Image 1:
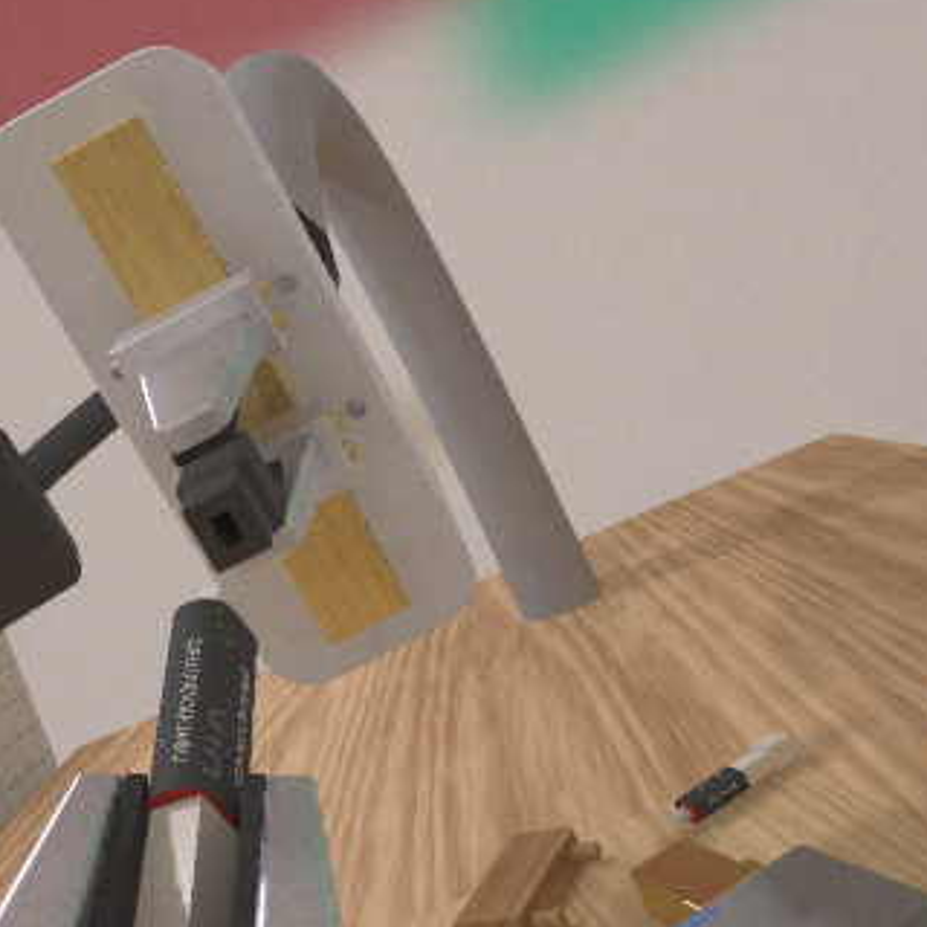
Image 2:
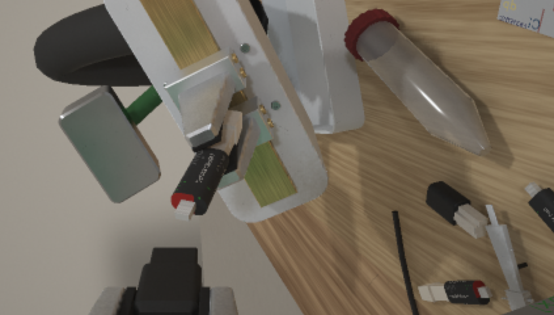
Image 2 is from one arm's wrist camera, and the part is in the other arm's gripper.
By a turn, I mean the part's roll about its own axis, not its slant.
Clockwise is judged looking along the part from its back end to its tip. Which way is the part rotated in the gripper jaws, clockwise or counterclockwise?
Counterclockwise

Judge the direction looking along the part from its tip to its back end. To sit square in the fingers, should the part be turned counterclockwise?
Yes

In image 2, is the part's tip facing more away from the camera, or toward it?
Toward
